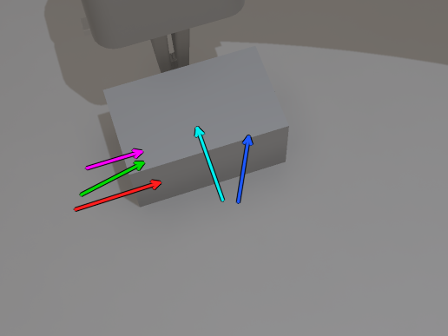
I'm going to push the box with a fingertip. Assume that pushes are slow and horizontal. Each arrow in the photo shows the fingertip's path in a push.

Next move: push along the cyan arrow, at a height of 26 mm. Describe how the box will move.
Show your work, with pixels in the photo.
The push goes from (222, 200) to (197, 128).
In the photo, it goes mostly up.
The center of mass is at (197, 127).
The push's line passes through the center of mass.
Pushing up, through the center of mass, slides it with almost no turn.
Answer: It slides along with almost no turn.
